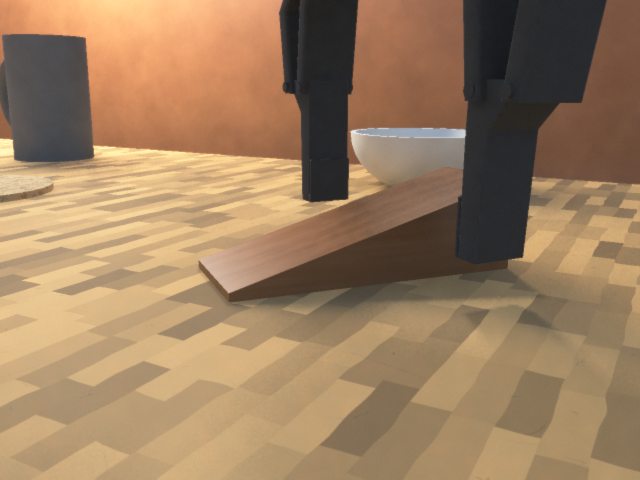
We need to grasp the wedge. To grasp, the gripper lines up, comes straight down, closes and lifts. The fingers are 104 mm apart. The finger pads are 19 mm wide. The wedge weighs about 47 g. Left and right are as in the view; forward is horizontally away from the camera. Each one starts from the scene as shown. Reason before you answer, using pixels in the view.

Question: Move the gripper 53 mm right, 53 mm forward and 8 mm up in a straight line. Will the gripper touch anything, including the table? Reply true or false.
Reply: Path of the gripper's tip: (391, 222) to (494, 183)
Height above the table: 13 mm to 21 mm
Nothing is in the way.
Answer: false

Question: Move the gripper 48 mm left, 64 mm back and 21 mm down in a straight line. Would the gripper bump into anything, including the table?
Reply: Path of the gripper's tip: (391, 222) to (251, 334)
Height above the table: 13 mm to -7 mm
After 53 mm, a finger hits the table at (230, 253).
Answer: Yes

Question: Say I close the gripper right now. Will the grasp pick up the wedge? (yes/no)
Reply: Open fingertips: (329, 201) and (478, 253)
Their height above the table: 13 mm
Way in: clear.
The fingers overlap it by 14 mm from their tips.
Width at the pads: 42 mm
Once gripped, the pads press on it head-on.
Weight: about 47 g
Center of mass: (389, 235), 7 mm horizontally from the middle of where it's gripped
The pads can hold that.
Answer: yes

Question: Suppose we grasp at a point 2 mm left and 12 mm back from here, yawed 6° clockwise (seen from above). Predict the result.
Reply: Open fingertips: (337, 204) and (467, 265)
Their height above the table: 13 mm
Way in: clear.
The fingers overlap it by 12 mm from their tips.
Width at the pads: 42 mm
Once gripped, the pads press on it head-on.
Weight: about 47 g
Center of mass: (389, 235), 1 mm horizontally from the middle of where it's gripped
The pads can hold that.
Answer: It's held firmly, and lifts cleanly.

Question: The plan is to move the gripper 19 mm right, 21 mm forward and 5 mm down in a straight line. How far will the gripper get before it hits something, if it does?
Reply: Path of the gripper's tip: (391, 222) to (430, 224)
Height above the table: 13 mm to 8 mm
Nothing is in the way.
Answer: All the way
